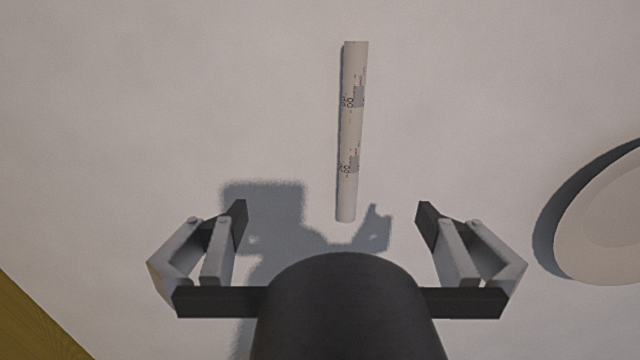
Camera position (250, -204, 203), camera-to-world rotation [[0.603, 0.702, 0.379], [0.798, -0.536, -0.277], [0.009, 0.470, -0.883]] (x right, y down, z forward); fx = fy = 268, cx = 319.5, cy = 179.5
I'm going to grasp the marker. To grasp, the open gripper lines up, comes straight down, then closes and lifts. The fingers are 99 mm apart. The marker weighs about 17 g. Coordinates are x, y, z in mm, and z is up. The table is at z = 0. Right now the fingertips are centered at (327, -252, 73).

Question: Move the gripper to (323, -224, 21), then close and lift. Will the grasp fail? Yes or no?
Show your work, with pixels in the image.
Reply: Open fingertips: (287, 146) and (424, 148)
Their height above the table: 21 mm
Way in: clear.
Between the pads: nothing. They close 5 mm short of it.
Answer: Yes

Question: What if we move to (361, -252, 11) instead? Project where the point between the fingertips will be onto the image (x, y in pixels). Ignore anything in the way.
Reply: (352, 195)

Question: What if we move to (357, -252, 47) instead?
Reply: (355, 218)
